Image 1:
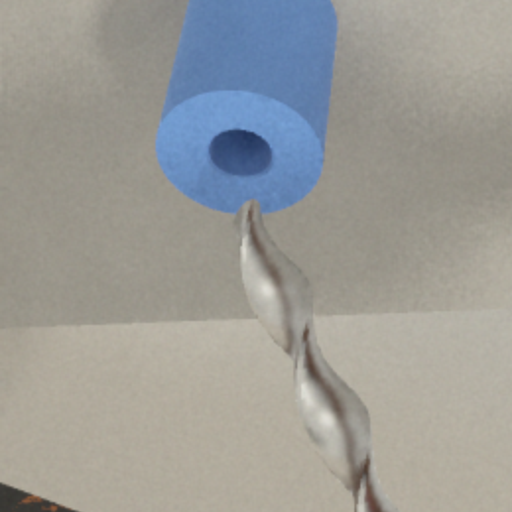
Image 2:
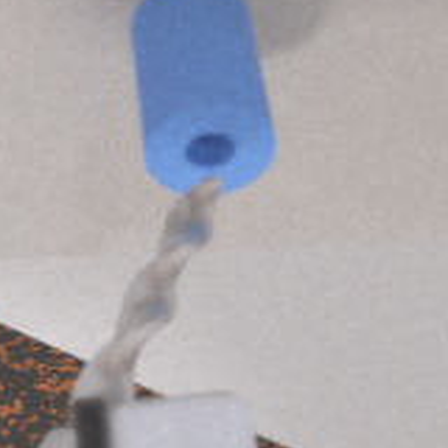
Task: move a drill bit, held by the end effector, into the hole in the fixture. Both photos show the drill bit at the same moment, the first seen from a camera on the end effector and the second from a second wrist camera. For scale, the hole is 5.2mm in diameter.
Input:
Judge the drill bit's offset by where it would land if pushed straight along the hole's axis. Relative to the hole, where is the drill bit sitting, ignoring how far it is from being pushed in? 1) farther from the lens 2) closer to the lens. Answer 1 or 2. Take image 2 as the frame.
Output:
2
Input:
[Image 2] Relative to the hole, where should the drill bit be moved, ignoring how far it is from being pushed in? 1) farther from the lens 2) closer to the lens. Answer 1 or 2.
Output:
1
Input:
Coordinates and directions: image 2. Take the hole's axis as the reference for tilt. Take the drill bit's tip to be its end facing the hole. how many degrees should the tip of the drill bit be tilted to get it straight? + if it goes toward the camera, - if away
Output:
+19°
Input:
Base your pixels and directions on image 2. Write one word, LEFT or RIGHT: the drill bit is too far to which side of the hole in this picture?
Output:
LEFT
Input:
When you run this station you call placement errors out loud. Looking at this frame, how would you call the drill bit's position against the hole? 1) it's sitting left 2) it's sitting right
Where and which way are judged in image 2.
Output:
1
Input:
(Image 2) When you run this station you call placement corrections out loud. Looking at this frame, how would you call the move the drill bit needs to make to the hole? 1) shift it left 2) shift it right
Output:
2
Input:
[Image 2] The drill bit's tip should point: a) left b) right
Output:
a
